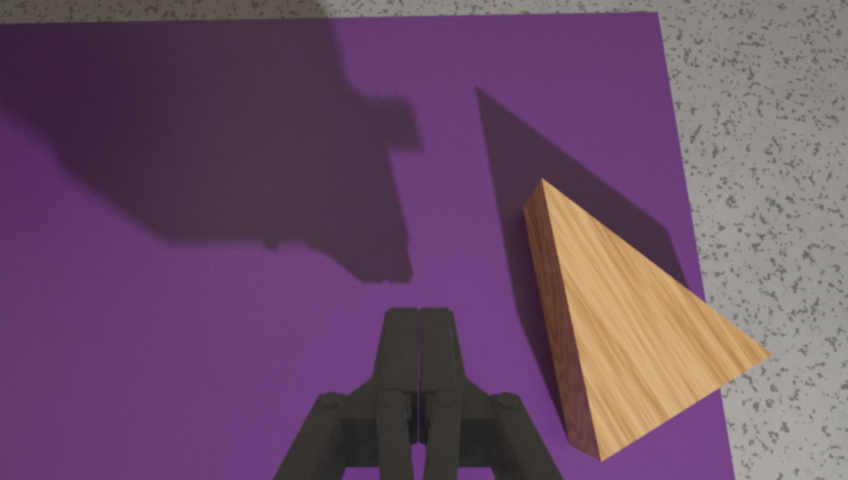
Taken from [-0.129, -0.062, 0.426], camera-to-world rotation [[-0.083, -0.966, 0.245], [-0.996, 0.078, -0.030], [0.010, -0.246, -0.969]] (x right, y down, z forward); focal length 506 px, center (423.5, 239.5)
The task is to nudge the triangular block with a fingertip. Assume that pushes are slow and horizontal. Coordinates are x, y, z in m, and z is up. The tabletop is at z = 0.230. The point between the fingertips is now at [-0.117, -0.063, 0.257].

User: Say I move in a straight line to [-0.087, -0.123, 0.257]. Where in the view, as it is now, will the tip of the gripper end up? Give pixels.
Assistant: [585, 229]

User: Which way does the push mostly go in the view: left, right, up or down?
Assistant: right

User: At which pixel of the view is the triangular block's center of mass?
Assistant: [617, 328]

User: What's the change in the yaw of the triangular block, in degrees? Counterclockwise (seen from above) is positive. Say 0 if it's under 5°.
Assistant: -31

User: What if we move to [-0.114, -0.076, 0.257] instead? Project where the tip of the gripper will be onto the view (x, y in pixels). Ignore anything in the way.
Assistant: [458, 319]

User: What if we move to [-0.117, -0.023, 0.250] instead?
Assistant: [301, 344]

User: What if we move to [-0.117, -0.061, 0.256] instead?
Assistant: [414, 333]

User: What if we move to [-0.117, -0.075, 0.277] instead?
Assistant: [461, 324]
